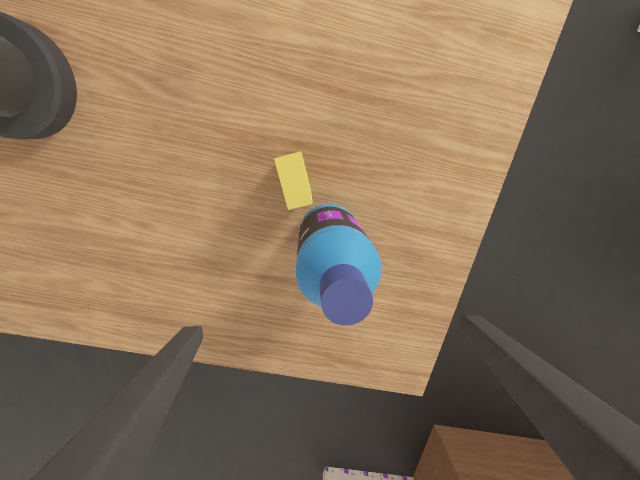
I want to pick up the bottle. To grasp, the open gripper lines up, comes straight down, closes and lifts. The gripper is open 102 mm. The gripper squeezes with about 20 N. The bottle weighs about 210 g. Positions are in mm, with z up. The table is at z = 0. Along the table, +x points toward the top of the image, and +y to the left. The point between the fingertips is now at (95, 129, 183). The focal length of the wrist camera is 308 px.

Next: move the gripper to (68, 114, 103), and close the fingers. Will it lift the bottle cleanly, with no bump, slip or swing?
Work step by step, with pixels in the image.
Open fingertips: (267, 297) and (419, 291)
Their height above the table: 103 mm
Way in: clear.
The fingers overlap it by 39 mm from their tips.
They meet a corner or a slope.
That's too steep for friction to hold.
Answer: No.
